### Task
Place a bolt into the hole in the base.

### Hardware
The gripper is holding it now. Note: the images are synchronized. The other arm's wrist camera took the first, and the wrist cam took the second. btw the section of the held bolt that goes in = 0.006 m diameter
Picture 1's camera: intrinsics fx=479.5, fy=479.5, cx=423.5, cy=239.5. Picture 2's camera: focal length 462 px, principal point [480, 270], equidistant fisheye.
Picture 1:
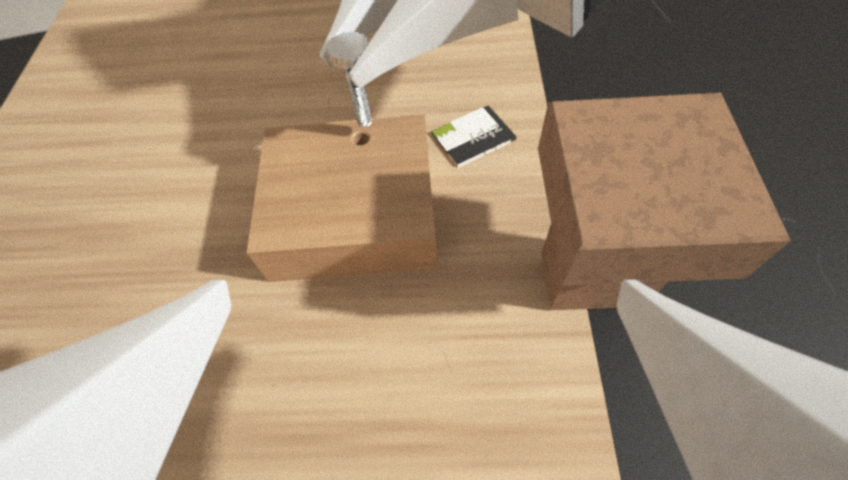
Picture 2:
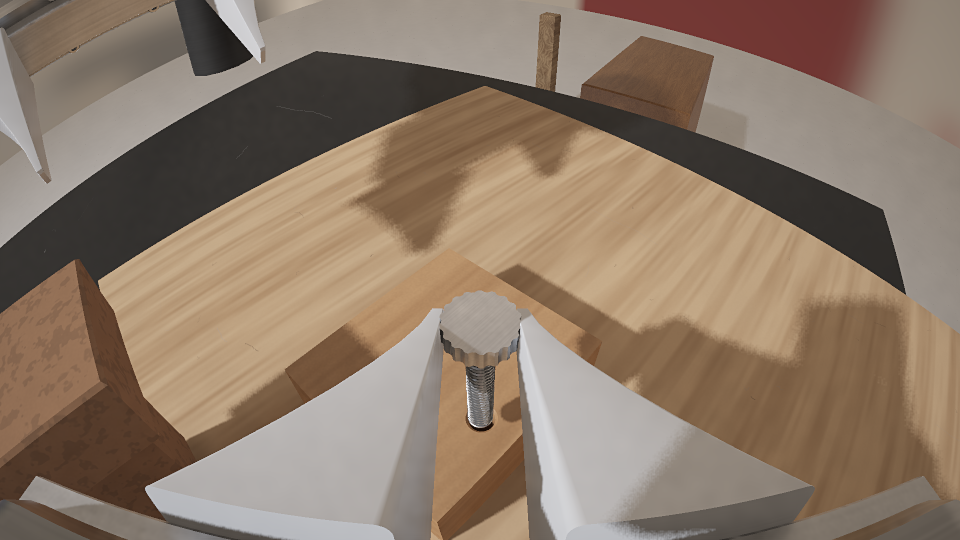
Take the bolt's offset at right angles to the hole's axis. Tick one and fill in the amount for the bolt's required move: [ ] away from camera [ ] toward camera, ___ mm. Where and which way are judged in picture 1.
Toward camera, 1.5 mm
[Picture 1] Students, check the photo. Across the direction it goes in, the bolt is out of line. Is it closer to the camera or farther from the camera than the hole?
Farther
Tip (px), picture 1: [364, 121]
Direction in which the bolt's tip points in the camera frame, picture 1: [0.05, 0.51, 0.86]
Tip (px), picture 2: [480, 417]
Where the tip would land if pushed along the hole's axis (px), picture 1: [367, 134]
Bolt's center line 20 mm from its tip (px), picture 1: [355, 82]
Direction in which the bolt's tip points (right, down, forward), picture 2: [0.00, 0.72, 0.70]
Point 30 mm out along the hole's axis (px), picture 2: [482, 348]
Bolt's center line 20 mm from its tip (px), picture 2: [480, 370]
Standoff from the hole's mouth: 7.0 mm
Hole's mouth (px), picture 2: [481, 418]
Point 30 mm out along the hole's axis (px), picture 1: [346, 80]
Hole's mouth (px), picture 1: [360, 138]
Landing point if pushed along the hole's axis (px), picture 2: [480, 430]
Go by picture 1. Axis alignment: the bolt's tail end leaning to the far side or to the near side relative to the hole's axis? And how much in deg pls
0 degrees
